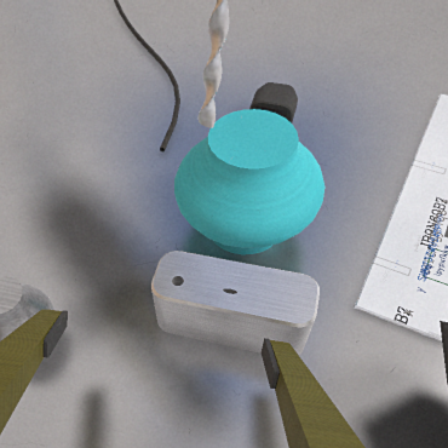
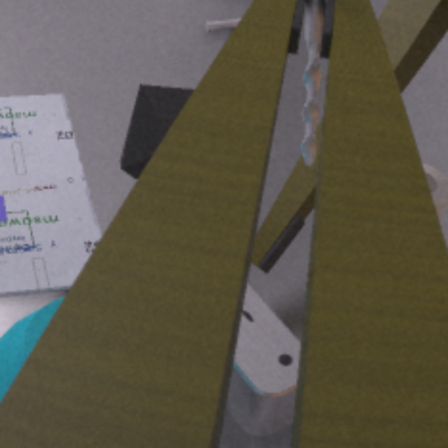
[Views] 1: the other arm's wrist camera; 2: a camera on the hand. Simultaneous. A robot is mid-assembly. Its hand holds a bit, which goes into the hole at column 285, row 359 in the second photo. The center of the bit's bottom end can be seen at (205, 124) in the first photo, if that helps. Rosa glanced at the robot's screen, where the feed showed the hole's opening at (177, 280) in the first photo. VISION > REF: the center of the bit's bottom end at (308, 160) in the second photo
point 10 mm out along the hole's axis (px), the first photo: (176, 263)
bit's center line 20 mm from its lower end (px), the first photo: (218, 27)
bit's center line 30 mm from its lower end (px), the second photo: (313, 46)
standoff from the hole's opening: 65.8 mm
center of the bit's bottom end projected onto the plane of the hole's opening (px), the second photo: (267, 332)
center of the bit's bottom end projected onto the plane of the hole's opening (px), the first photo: (206, 290)
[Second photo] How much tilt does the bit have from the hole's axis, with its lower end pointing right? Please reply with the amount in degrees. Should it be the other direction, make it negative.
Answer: +8
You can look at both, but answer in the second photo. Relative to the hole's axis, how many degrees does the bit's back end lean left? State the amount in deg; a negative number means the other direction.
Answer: +8
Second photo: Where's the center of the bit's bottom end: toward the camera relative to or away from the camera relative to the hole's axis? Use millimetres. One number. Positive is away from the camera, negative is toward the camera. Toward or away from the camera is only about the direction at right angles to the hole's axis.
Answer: +8.0
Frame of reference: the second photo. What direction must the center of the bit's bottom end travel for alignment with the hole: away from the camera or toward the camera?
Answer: toward
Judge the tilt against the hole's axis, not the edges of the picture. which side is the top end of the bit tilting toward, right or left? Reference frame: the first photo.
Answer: right
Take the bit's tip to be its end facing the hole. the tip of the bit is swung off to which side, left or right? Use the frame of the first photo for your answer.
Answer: left
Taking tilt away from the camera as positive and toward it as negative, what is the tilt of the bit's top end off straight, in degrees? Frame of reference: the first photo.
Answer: +4°
